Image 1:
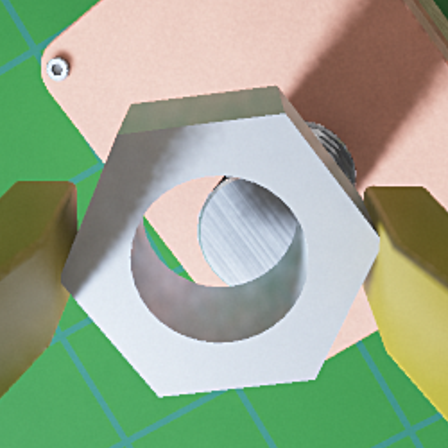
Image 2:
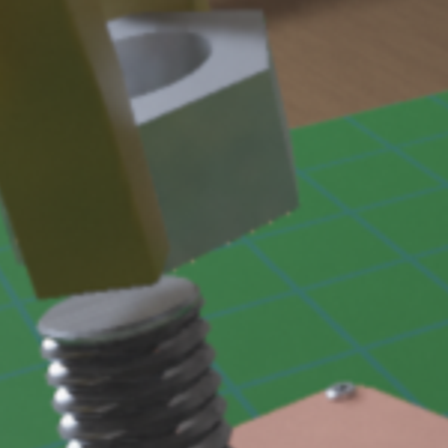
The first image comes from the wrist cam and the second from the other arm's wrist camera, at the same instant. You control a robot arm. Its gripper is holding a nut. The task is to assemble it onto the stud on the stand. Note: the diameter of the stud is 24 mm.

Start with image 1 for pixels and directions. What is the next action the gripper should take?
Swing the nut's back end 14° left, pivoting on its leading end. Move the nut 4.3 mm right and 7.9 mm toward the bottom of the picture. Then slide it straight on.
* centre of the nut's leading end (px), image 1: [219, 214]
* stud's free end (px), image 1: [262, 237]
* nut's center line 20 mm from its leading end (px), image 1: [219, 260]
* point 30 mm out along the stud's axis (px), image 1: [218, 310]
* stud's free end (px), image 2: [118, 302]
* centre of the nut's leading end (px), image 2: [160, 199]
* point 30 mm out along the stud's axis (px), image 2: [71, 93]
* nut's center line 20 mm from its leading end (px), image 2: [125, 69]
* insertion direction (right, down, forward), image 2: [0.20, 0.97, 0.11]
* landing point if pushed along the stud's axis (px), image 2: [179, 285]
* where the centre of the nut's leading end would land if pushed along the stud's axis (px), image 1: [238, 190]
